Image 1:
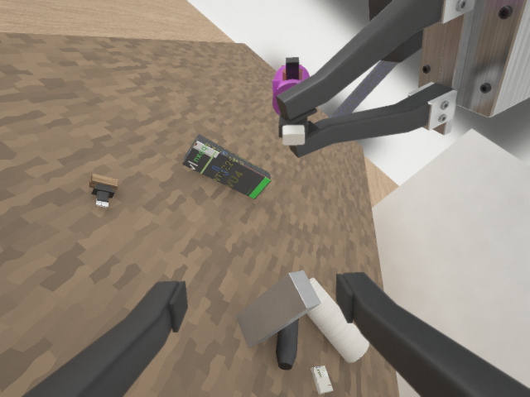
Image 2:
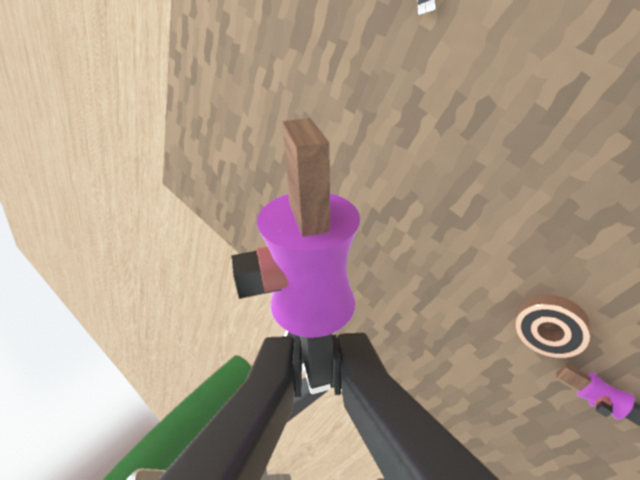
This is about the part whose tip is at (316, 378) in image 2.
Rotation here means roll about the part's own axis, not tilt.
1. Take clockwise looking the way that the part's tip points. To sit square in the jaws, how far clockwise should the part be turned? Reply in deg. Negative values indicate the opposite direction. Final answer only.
12.6
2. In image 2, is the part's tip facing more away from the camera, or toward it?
Away
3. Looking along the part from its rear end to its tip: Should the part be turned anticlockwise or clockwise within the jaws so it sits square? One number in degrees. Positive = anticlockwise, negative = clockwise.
-12.6
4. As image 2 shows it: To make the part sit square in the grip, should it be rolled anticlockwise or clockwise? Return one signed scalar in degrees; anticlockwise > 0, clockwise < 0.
-12.6
